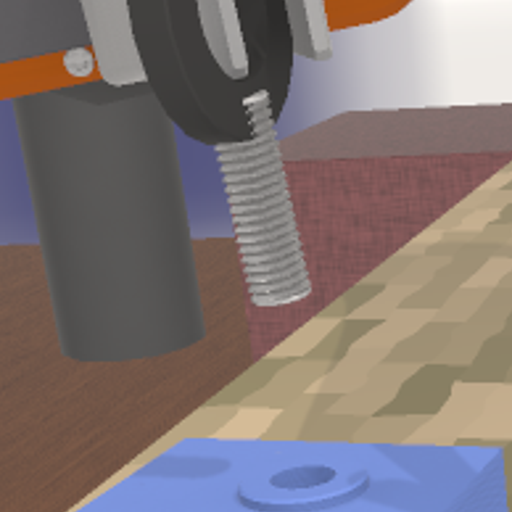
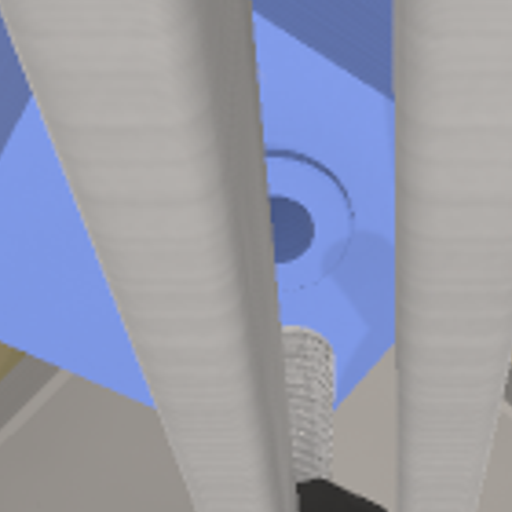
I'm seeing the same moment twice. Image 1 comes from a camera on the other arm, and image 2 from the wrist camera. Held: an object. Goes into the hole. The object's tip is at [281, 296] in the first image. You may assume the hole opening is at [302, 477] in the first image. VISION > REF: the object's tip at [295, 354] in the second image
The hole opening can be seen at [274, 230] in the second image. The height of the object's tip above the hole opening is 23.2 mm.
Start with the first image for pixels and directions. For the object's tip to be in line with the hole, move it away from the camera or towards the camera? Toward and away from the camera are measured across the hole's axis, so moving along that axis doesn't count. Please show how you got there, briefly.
The first image: tip at [281, 296], hole at [302, 477]
The second image: tip at [295, 354], hole at [274, 230]
Let g be the gap along the axis, d the offset away from the first image's camera, and s the offset to the right in the first image
s ≈ 0.5 mm
In the first image it looks 23.2 mm out along the axis: 0.94 g + 0.33 d = 23.2
In the second image it looks 11.2 mm out along the axis: 0.61 g - 0.78 d + 0.12 s = 11.2
Solving: g = 23.3 mm, d = 3.9 mm
=> Towards
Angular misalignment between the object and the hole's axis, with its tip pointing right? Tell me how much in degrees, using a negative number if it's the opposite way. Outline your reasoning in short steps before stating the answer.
Tip at [281, 296]
20 mm back along its center line: [245, 140]
If it were straight, that would be at [260, 136]
The difference has a component of 14.8 px left
At about 8.26 px/mm, that's 14.8 / 8.26 = 1.8 mm
Its rear end leans asin(1.8 / 20) = 5° that way, so its tip points right
=> +5
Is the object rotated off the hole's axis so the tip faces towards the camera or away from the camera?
Away
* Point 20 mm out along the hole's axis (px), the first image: [282, 328]
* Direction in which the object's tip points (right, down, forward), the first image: [0.15, 0.89, 0.43]
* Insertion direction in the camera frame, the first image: [0.07, 0.93, 0.37]
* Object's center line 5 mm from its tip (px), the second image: [293, 392]
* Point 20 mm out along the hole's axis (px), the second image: [285, 360]
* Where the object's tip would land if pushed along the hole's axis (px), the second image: [282, 200]
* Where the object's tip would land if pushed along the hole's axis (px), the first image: [305, 467]
